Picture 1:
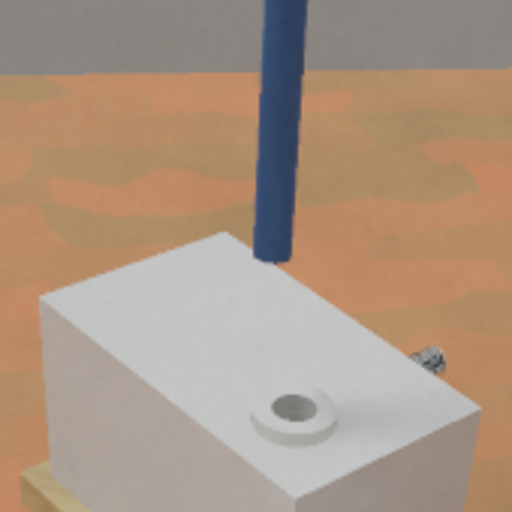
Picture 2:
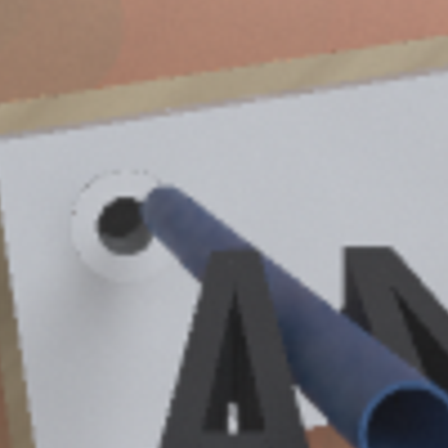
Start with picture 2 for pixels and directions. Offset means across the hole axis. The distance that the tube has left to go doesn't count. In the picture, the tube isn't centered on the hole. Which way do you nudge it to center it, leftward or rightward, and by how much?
Leftward, 3.2 mm
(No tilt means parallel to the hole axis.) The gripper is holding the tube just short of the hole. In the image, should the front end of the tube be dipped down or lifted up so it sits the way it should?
down
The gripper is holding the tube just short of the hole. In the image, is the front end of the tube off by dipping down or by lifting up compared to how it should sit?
up
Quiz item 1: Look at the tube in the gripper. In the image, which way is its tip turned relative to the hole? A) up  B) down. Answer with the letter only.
A
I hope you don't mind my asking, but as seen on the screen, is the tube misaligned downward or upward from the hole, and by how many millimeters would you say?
Upward, 3.1 mm
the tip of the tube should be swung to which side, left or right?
right
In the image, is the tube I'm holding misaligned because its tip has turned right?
No
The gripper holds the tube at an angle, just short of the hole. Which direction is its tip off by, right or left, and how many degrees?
Left, 3 degrees
